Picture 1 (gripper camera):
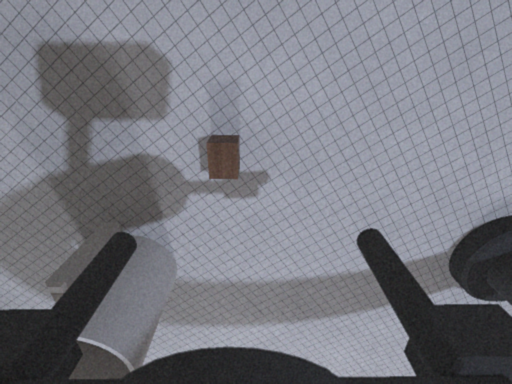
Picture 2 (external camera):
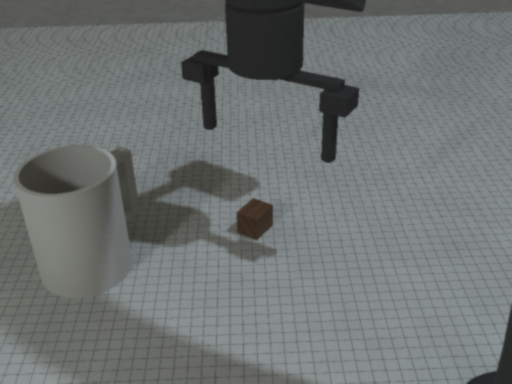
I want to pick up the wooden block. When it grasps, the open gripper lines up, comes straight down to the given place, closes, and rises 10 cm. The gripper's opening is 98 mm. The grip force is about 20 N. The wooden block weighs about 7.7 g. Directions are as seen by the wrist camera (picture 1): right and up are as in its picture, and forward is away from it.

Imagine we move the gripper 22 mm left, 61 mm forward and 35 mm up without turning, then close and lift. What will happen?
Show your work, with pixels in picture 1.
Open fingertips: (147, 172) and (288, 170)
Their height above the table: 28 mm
Way in: clear.
Between the pads: nothing. They close 6 mm short of it.
Answer: The fingers miss it, and close on air.
